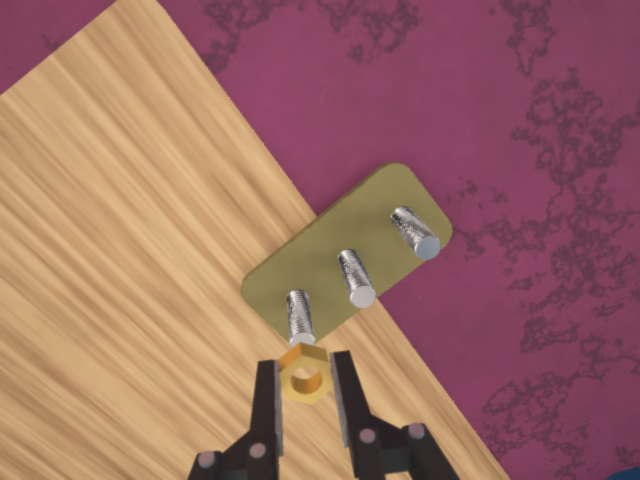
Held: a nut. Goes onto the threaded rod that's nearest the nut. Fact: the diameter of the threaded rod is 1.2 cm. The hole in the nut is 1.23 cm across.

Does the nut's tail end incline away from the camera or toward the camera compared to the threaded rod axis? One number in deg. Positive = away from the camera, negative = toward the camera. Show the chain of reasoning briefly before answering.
If it were straight, the nut would be seen about 39° from end-on
It's seen about 32° from end-on
Its tail end leans 39 - 32 = 7° toward the camera, so its leading end points away from the camera
Final answer: -7

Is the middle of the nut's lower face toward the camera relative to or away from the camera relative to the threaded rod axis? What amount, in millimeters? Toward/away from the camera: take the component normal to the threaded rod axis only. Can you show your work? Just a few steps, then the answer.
Leading end at (304, 365), threaded rod at (302, 343)
Gap along the axis ≈ 24.8 mm
Pushed straight on, it lands at (300, 330)
Its miss has a component of 13.4 px toward the camera
Scale that way ≈ 1.83 px/mm
Offset = 13.4 / 1.83 = 7.3 mm
Final answer: 7.3 mm toward

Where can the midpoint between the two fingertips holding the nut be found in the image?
(305, 366)

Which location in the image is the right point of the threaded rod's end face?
(314, 341)

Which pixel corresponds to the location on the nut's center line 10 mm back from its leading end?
(306, 380)

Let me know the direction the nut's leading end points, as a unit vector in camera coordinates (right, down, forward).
[-0.10, -0.27, 0.96]

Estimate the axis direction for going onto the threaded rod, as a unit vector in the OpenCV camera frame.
[-0.10, -0.38, 0.92]

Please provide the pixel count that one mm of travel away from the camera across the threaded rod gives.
1.8

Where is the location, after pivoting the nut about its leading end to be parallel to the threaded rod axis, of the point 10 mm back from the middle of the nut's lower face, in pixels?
(306, 382)
